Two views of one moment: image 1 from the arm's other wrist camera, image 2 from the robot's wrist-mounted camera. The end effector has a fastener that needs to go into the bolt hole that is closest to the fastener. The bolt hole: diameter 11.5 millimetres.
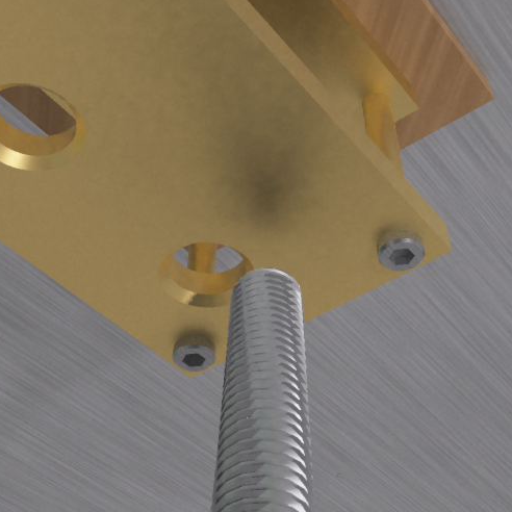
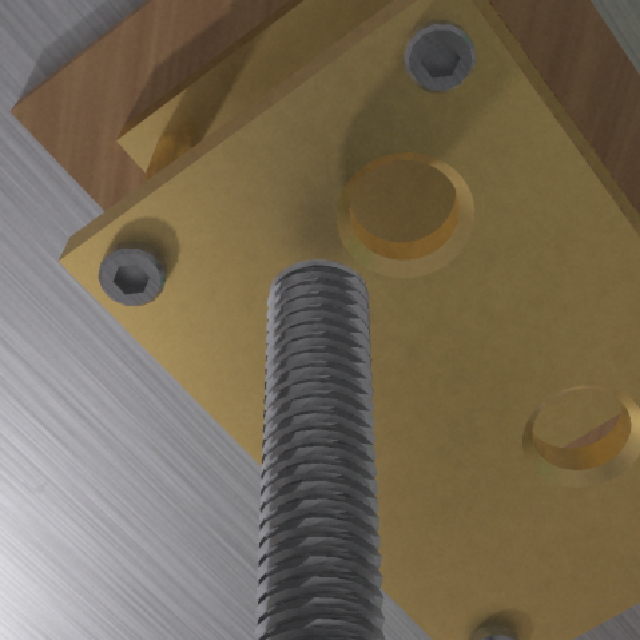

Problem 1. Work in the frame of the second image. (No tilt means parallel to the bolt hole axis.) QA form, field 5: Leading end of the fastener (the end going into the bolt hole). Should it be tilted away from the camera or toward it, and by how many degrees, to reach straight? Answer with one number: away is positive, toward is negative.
19°
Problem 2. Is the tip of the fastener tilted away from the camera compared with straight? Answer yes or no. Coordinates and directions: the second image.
no
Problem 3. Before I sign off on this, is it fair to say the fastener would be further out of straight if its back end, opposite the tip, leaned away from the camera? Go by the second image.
Yes
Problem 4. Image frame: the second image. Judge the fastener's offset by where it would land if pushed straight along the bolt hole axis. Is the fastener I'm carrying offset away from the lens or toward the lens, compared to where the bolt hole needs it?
It's offset away from the lens.
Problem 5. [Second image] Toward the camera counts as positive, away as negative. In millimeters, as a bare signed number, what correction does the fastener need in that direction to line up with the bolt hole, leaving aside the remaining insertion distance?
3.7
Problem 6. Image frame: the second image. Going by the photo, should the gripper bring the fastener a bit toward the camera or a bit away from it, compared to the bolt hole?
A bit toward the camera, 3.7 mm.
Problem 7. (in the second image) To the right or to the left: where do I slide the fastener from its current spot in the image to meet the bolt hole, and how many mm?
To the right, 9.1 mm
